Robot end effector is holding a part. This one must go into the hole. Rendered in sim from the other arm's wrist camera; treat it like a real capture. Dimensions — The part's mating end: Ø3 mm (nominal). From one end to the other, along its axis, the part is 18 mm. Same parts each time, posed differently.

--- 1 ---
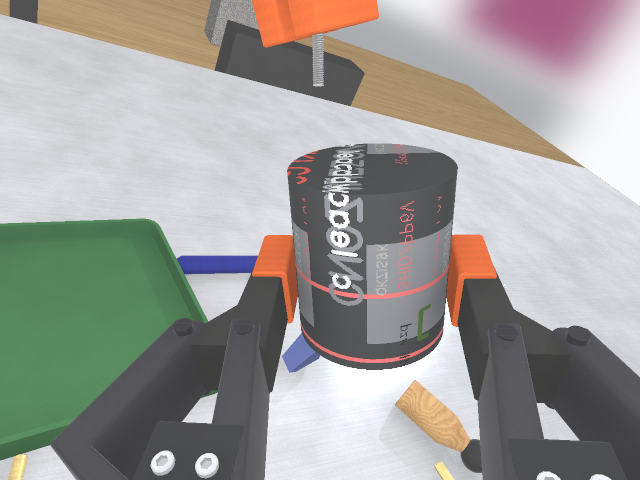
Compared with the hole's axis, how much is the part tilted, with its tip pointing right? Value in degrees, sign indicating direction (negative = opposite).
-2.3
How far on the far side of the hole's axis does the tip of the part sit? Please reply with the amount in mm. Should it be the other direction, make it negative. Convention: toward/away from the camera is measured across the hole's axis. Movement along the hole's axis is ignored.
+3.0
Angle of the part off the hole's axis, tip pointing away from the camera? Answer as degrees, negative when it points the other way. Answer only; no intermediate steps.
-13.2
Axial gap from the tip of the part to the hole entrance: 21.5 mm

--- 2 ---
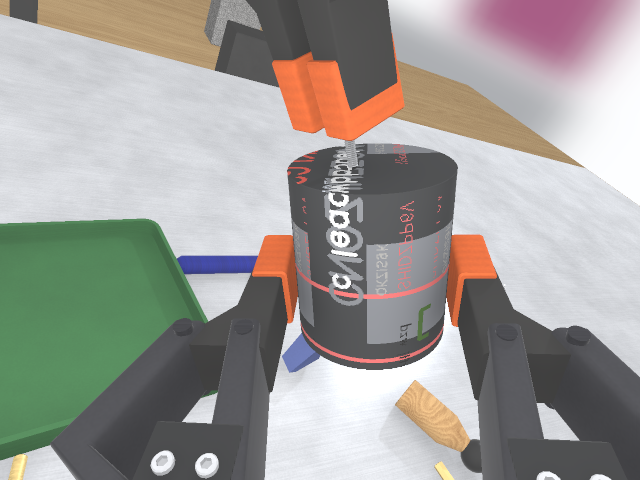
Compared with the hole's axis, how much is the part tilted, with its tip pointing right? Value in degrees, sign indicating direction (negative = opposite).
+6.6
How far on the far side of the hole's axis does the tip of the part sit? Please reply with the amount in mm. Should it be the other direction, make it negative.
+0.6
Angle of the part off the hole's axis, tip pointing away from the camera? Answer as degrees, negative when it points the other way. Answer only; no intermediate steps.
-3.0
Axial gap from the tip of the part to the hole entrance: 0.3 mm
